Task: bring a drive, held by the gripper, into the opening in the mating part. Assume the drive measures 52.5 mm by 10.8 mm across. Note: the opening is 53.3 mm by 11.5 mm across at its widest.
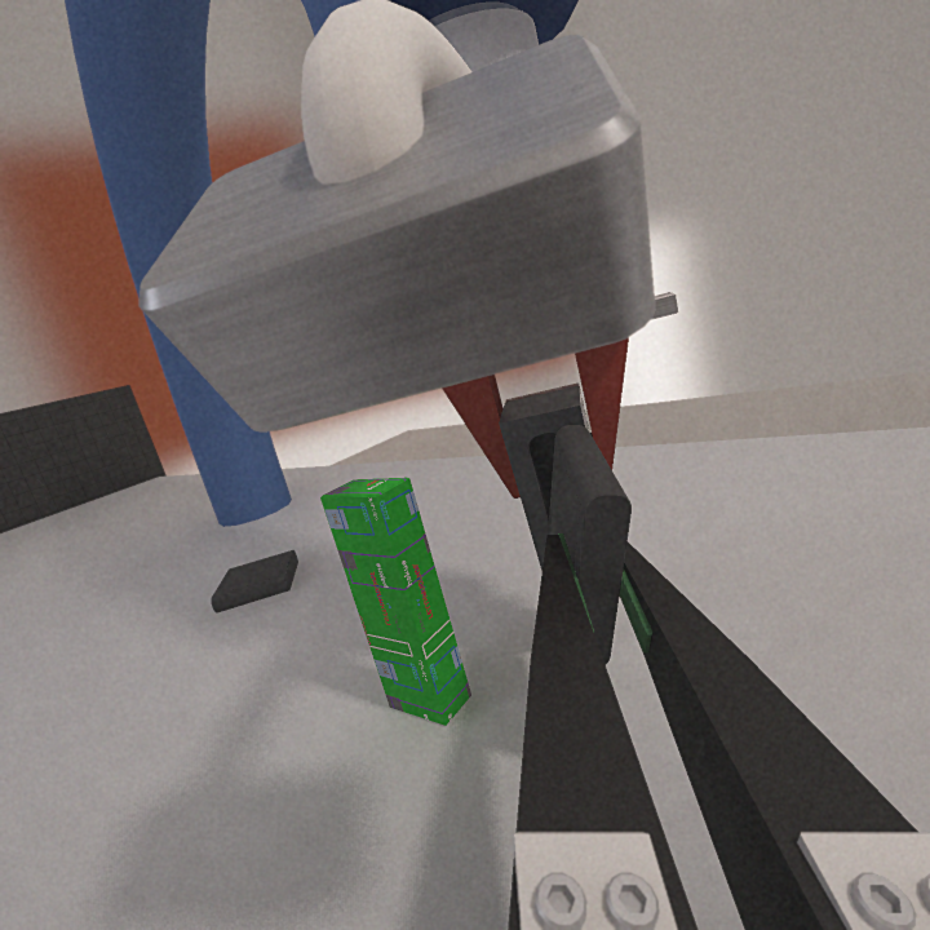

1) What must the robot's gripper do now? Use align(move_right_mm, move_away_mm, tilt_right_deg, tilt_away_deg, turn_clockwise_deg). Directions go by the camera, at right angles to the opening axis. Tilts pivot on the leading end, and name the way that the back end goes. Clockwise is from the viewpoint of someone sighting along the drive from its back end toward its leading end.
align(-1.4, 4.5, -10, 1, -17)
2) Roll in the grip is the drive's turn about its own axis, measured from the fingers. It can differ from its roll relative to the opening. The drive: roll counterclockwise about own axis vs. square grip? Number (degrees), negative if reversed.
0
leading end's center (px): [566, 501]
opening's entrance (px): [562, 507]
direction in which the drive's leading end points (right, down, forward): [0.00, -0.41, 0.91]
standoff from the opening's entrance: 4 mm
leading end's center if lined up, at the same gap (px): [562, 513]
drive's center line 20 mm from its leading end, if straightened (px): [567, 536]
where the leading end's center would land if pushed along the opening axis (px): [566, 495]
